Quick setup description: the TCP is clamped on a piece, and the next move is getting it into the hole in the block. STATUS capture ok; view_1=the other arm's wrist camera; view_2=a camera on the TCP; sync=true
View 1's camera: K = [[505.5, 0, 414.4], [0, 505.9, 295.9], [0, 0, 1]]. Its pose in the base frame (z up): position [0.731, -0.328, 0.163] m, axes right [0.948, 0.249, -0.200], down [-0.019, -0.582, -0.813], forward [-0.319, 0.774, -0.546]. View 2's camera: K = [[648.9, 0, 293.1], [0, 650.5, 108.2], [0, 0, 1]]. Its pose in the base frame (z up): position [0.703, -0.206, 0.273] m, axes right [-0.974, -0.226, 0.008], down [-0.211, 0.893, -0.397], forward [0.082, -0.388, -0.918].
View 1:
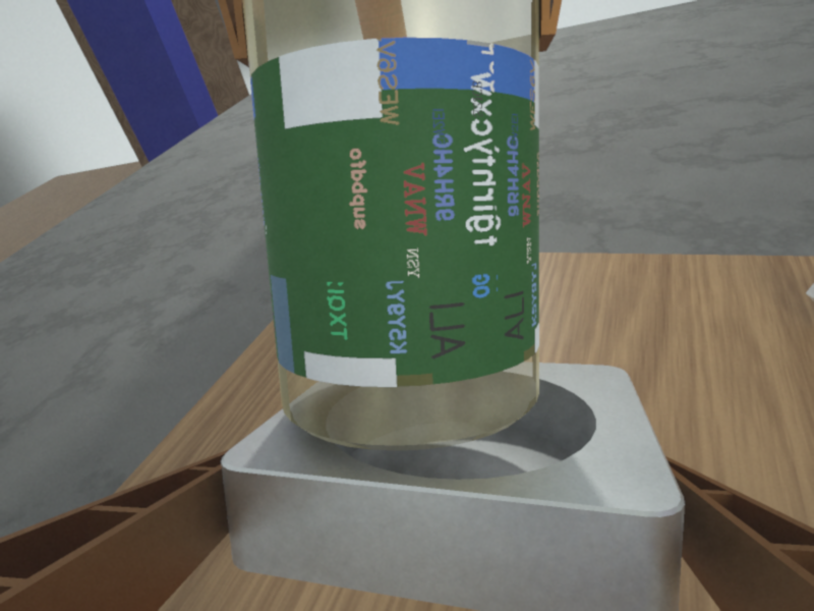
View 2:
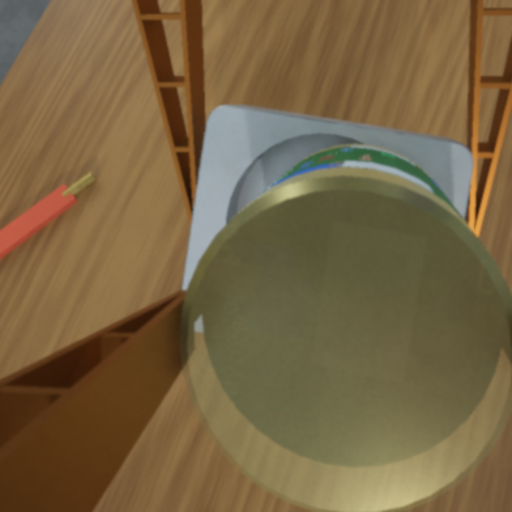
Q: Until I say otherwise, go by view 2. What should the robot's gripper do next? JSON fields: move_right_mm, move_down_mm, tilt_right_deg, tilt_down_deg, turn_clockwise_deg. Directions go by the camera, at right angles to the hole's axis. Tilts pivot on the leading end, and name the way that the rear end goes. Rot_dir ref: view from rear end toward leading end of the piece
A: {"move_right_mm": -10.9, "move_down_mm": -2.1, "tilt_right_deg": 0, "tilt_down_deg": 0, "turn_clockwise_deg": 0}
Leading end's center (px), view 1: (410, 395)
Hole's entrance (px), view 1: (457, 410)
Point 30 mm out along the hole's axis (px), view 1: (454, 278)
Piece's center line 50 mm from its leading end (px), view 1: (400, 174)
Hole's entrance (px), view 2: (321, 230)
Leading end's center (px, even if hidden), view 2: (356, 240)
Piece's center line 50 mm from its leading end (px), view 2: (351, 289)
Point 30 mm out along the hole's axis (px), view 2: (311, 254)
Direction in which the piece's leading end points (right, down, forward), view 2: [0.12, -0.01, 0.99]
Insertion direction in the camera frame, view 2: [0.12, -0.02, 0.99]
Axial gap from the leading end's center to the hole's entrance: 2.7 mm
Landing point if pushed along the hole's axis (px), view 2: (357, 238)
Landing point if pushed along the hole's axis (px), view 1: (411, 406)
